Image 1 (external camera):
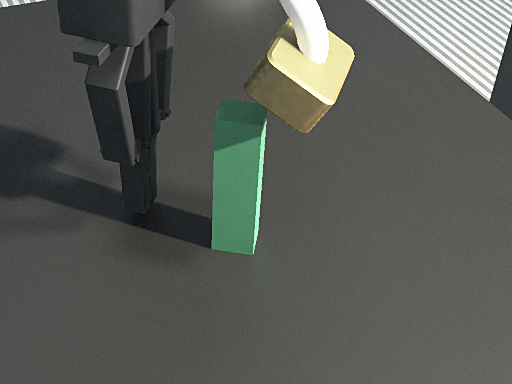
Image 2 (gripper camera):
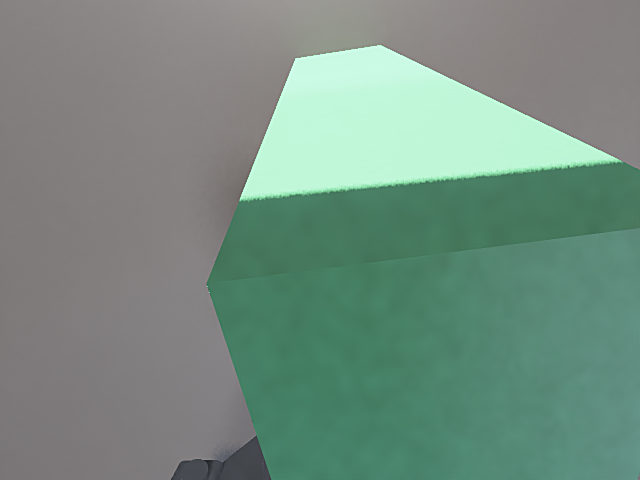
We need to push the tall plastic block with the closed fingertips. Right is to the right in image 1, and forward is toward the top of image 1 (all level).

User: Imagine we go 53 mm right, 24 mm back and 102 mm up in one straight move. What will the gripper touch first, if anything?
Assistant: The tall plastic block
